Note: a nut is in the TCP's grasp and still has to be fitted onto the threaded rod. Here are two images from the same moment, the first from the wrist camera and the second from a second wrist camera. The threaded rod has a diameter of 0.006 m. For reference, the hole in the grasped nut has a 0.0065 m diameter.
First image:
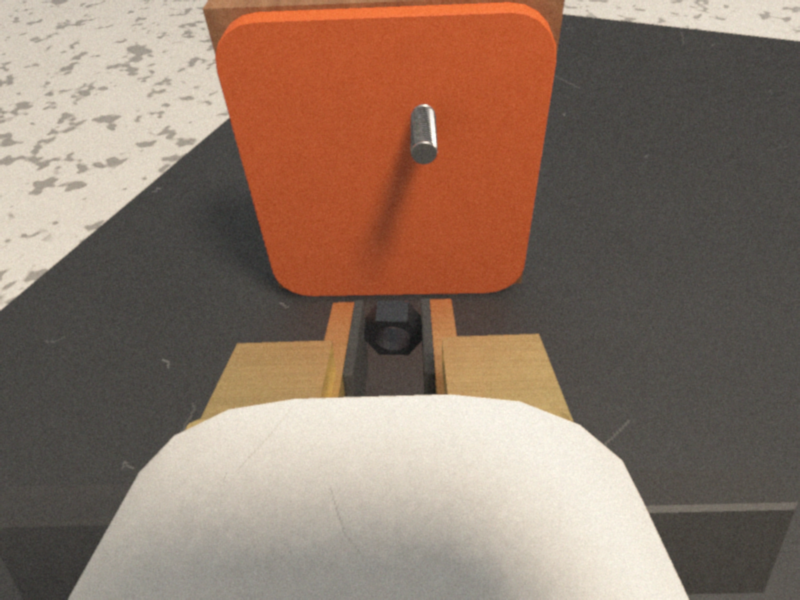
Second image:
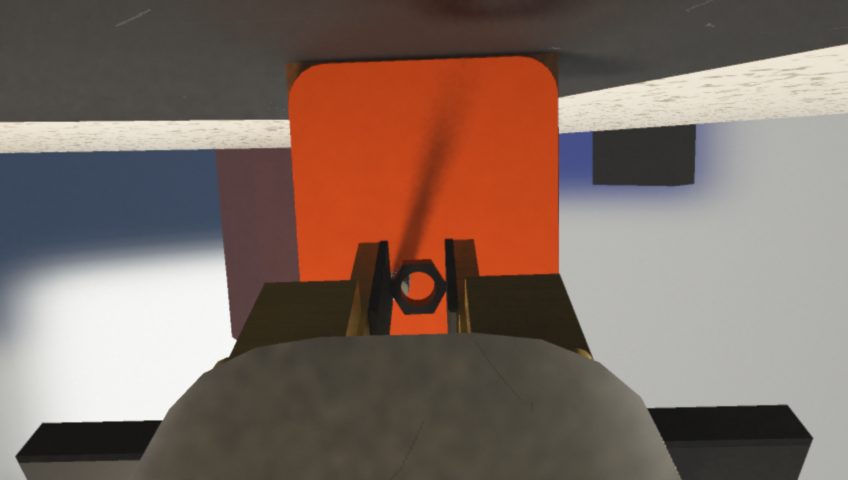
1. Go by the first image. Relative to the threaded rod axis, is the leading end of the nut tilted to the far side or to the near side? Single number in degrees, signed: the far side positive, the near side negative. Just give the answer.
0

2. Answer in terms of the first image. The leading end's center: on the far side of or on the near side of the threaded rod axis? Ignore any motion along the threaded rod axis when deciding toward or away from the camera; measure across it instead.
Far side

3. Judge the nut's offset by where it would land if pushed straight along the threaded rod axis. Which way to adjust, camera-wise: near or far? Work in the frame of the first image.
Near.

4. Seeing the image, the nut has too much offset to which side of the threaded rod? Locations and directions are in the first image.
The left

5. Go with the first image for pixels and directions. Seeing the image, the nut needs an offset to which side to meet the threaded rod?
The right
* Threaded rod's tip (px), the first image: (424, 153)
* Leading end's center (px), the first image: (394, 317)
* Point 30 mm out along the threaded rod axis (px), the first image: (426, 244)
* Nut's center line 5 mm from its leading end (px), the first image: (392, 338)
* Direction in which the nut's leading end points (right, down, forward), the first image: [0.05, -0.73, 0.68]
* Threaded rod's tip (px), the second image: (397, 290)
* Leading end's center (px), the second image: (417, 283)
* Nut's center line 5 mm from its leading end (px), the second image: (418, 289)
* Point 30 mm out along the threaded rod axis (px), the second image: (391, 322)
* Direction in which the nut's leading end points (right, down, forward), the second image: [-0.04, -0.14, 0.99]
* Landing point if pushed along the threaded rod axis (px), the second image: (419, 251)
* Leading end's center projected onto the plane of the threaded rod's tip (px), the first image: (398, 192)

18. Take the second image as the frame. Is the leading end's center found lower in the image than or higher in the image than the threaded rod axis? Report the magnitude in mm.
Higher, 10.4 mm
